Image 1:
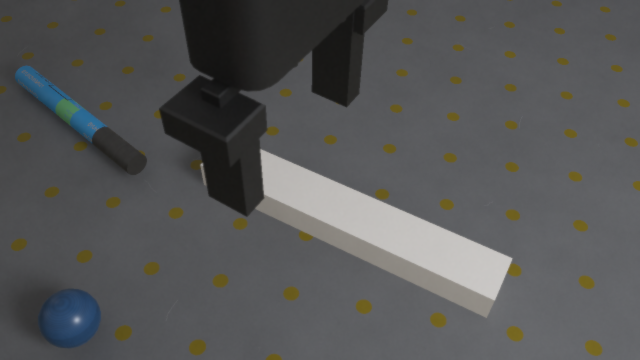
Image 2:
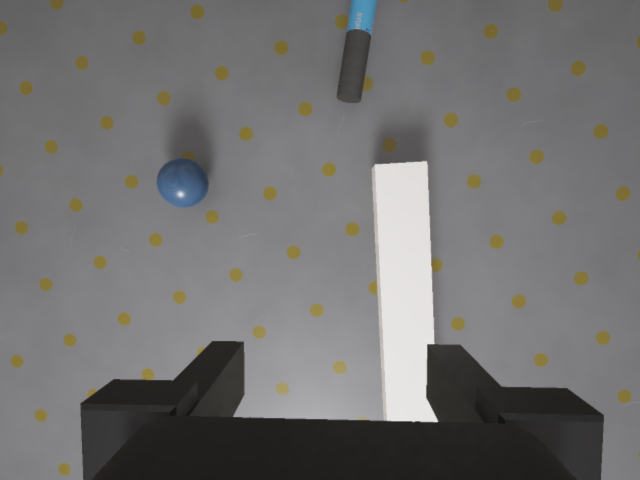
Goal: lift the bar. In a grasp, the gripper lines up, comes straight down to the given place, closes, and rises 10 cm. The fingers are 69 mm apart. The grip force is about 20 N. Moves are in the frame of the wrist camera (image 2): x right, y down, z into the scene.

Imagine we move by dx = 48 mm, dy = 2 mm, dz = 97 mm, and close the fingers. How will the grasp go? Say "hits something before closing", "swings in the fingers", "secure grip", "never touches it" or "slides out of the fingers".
secure grip

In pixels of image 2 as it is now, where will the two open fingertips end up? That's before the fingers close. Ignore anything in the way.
(349, 317) and (456, 318)

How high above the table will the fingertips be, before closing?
14 mm

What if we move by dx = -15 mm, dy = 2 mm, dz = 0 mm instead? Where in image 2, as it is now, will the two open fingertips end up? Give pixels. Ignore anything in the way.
(207, 369) and (386, 373)

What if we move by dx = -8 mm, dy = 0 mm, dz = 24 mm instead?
(239, 347) and (392, 349)

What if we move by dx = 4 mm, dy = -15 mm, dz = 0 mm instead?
(257, 327) and (436, 330)
